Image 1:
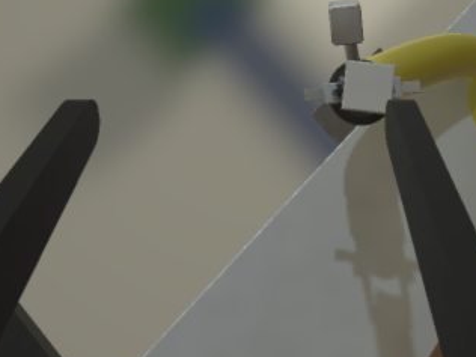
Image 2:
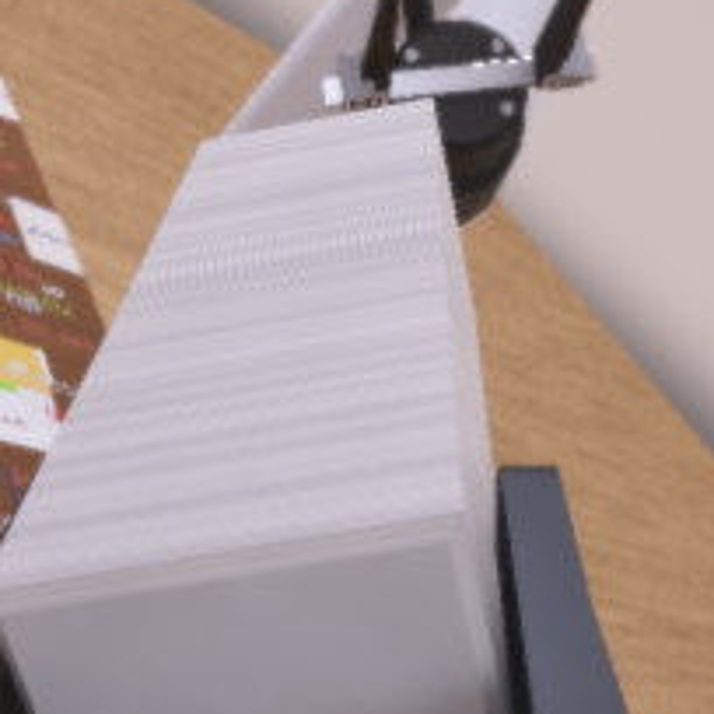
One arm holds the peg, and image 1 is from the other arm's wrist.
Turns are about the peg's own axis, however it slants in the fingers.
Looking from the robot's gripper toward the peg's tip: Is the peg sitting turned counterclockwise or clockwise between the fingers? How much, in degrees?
counterclockwise, 11°

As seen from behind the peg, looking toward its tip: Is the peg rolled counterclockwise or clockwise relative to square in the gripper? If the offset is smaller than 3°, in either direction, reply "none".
counterclockwise
